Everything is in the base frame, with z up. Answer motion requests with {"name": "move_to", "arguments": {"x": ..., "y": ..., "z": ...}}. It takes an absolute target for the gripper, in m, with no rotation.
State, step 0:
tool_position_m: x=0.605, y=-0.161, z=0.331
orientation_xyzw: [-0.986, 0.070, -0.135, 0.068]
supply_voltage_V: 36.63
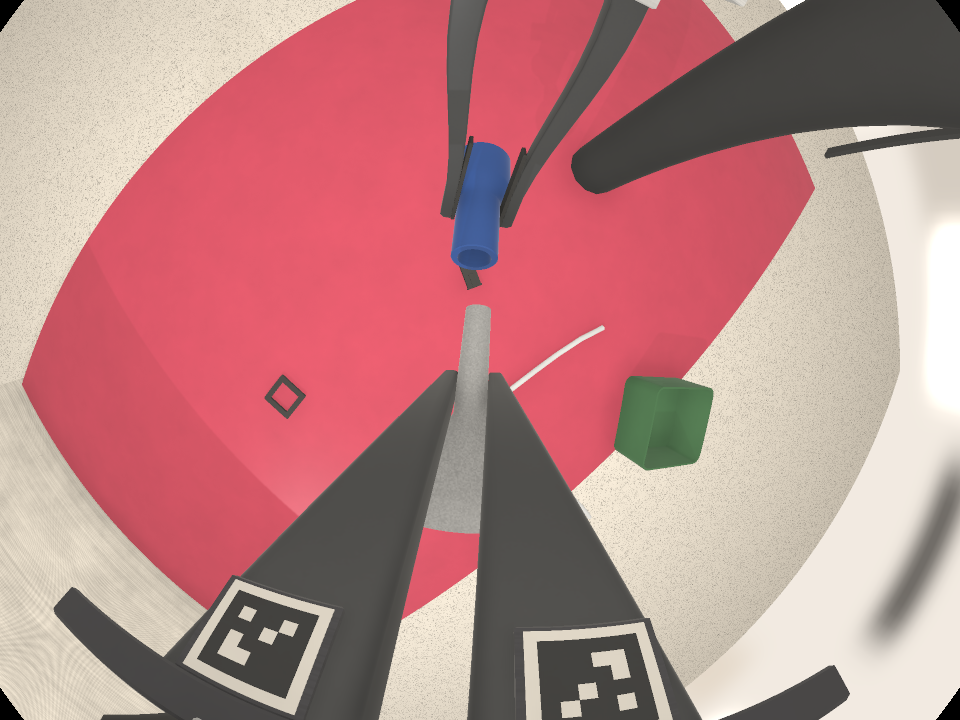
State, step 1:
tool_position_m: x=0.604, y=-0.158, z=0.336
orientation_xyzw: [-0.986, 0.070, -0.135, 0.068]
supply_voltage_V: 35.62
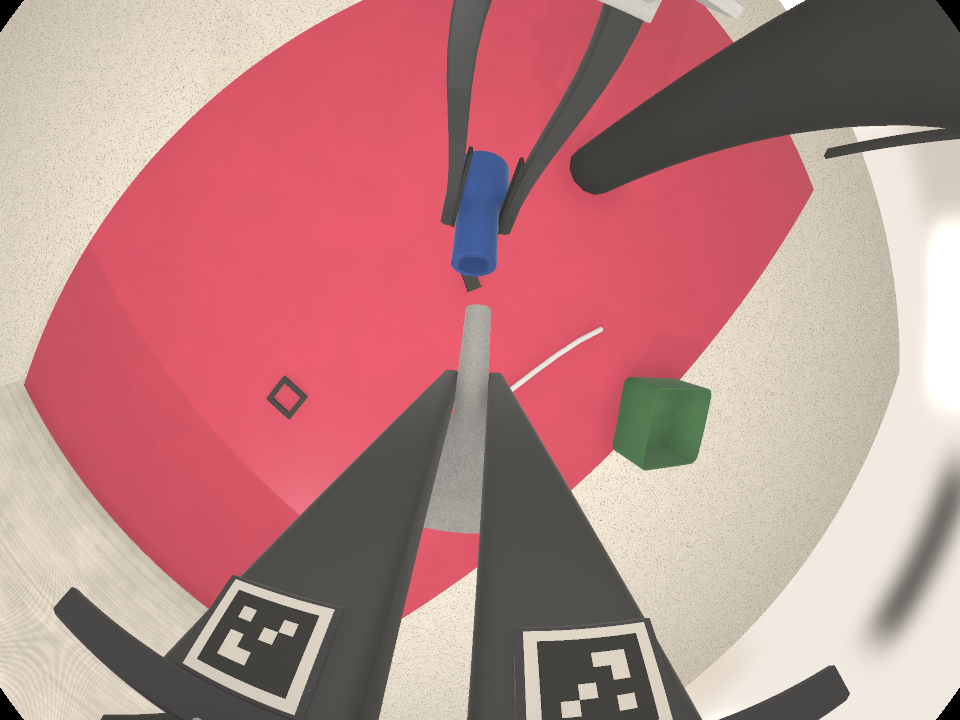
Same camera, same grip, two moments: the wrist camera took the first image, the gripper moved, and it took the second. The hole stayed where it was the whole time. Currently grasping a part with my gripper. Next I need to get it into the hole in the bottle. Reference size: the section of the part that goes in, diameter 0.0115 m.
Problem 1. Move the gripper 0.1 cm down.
{"name": "move_to", "arguments": {"x": 0.604, "y": -0.158, "z": 0.335}}
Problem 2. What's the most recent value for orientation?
[-0.986, 0.070, -0.135, 0.068]
